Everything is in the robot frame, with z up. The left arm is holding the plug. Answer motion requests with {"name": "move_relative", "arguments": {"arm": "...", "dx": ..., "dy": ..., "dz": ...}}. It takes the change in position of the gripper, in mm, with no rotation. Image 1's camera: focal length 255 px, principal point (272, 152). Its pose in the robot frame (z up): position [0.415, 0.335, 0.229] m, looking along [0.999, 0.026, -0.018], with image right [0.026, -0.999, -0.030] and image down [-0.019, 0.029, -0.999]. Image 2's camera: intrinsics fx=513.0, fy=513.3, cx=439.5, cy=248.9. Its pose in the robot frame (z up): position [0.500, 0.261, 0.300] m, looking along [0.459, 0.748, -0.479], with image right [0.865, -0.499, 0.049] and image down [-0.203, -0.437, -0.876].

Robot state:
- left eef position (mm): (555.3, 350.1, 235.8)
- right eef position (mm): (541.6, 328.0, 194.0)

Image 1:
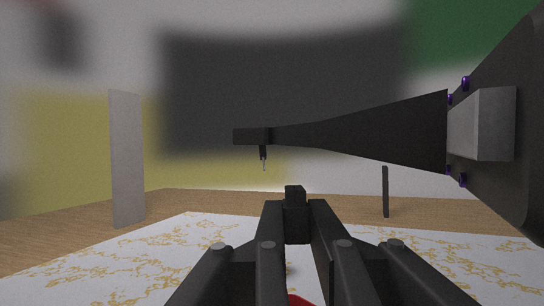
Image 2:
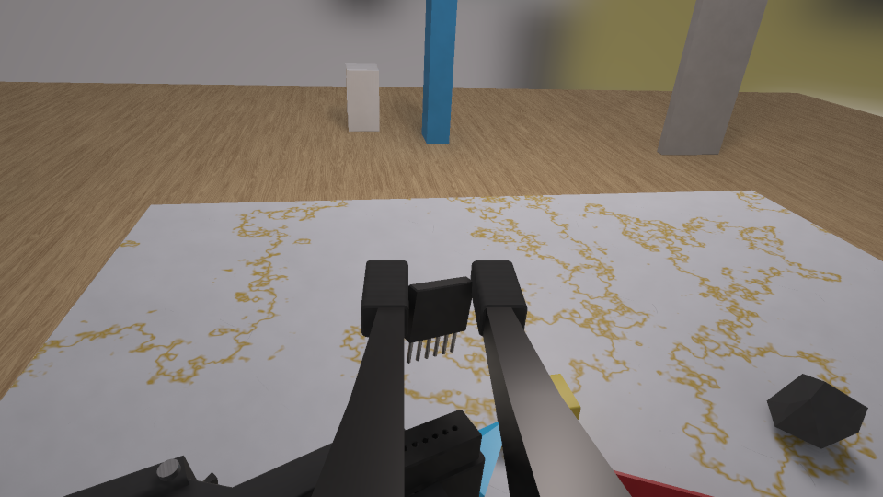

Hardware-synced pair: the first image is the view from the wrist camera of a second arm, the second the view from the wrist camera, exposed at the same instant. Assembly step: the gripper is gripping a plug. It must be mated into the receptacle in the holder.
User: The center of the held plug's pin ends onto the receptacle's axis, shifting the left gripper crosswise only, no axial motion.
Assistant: {"name": "move_relative", "arguments": {"arm": "left", "dx": -7.9, "dy": -15.1, "dz": 0.3}}
